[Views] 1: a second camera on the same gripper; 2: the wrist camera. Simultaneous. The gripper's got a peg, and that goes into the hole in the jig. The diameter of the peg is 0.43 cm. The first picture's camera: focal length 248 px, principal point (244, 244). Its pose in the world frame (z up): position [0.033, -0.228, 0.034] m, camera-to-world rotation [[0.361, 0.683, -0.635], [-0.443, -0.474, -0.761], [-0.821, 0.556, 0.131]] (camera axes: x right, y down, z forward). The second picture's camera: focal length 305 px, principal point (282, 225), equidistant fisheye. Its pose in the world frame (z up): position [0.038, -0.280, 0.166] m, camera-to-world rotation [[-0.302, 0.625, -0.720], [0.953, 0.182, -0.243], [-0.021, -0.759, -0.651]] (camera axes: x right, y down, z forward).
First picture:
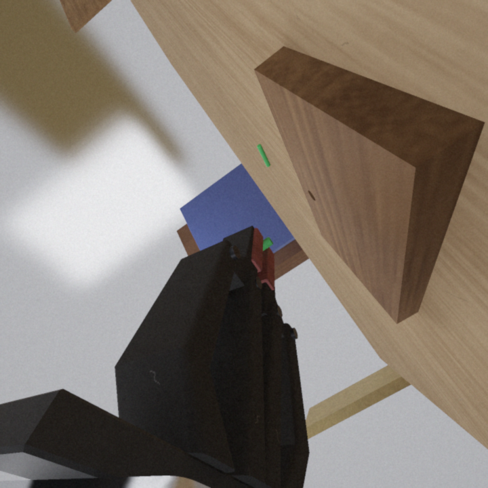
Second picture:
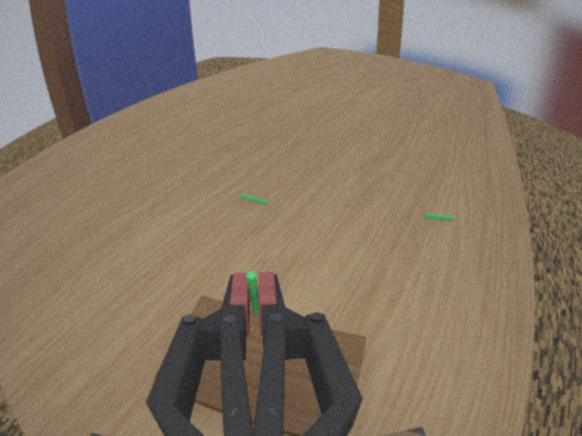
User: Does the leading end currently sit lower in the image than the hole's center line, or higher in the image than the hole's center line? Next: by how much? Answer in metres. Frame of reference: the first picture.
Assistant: lower, 0.0066 m

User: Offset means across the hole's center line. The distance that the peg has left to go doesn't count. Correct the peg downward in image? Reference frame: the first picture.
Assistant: No

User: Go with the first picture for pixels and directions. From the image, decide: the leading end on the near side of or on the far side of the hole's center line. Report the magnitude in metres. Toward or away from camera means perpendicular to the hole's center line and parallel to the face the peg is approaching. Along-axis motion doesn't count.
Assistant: near side, 0.0007 m
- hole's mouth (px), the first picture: (311, 195)
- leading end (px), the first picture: (271, 240)
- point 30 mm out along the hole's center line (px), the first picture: (257, 232)
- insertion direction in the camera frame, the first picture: [0.82, -0.56, -0.13]
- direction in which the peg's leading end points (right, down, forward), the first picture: [0.82, -0.55, -0.13]
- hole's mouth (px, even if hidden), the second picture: (269, 329)
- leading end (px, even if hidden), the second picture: (256, 311)
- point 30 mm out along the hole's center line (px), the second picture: (266, 300)
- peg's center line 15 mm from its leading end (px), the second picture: (253, 293)
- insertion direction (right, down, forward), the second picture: [0.02, 0.76, 0.65]
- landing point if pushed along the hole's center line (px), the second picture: (260, 336)
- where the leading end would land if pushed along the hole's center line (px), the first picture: (320, 207)

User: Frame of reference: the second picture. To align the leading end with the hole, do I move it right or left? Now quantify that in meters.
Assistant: right, 0.0057 m

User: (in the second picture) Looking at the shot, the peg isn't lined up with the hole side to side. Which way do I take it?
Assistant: Right
